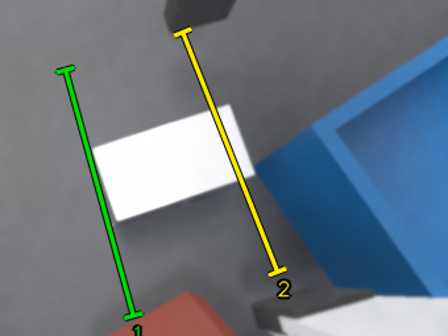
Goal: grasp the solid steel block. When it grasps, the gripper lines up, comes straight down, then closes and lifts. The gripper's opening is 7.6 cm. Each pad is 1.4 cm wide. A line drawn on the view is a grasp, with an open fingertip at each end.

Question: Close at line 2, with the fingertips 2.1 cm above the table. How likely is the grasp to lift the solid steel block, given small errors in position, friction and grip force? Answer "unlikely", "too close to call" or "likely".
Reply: likely
